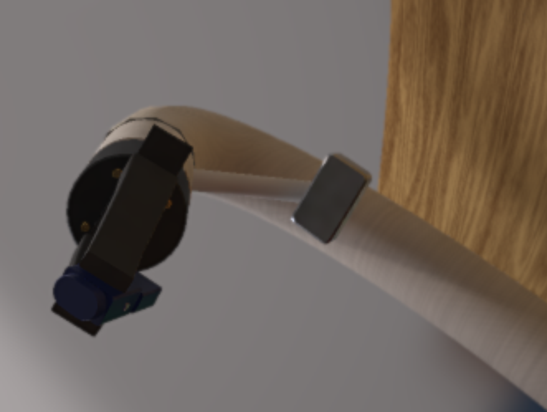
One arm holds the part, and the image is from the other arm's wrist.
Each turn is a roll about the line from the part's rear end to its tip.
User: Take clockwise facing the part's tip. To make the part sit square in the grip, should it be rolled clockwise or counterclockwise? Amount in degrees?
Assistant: Clockwise, 6°
